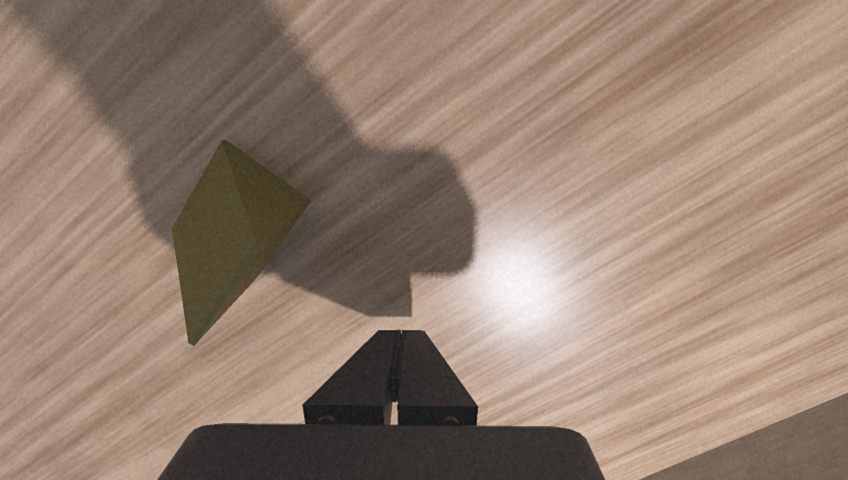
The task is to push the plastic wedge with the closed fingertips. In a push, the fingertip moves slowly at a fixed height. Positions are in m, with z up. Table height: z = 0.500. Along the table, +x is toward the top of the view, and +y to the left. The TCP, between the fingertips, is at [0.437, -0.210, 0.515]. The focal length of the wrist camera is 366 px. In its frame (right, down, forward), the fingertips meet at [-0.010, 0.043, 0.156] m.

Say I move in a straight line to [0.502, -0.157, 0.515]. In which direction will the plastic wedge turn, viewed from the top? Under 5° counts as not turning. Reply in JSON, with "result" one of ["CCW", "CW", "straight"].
{"result": "CCW"}
